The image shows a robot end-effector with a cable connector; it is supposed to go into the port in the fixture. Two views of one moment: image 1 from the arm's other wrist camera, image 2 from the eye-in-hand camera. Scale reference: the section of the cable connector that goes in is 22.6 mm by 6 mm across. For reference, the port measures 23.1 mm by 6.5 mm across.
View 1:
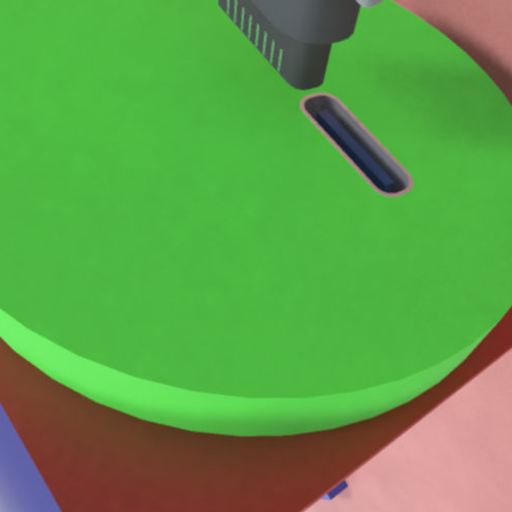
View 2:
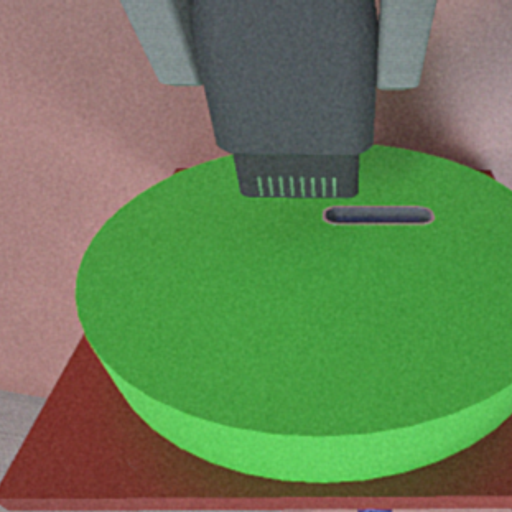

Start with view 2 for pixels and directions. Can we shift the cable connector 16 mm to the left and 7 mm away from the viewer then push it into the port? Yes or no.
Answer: No. That move goes the wrong way. Shift the cable connector 16 mm to the right and 7 mm away from the viewer. Then slide it straight in.
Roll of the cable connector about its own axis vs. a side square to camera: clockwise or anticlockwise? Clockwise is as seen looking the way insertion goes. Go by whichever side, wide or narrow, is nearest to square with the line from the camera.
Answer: Clockwise
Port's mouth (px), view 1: [355, 142]
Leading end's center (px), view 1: [269, 41]
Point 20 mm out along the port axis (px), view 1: [391, 26]
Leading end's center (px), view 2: [299, 191]
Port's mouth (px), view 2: [378, 215]
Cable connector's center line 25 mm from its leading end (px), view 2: [285, 22]
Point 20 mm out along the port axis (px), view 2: [384, 111]
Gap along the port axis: 9 mm
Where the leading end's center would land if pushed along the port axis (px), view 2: [303, 232]
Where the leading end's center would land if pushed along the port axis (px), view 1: [263, 90]
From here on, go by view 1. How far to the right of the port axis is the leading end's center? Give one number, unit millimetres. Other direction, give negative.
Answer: -16
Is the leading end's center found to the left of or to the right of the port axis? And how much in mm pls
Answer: Left, 16 mm
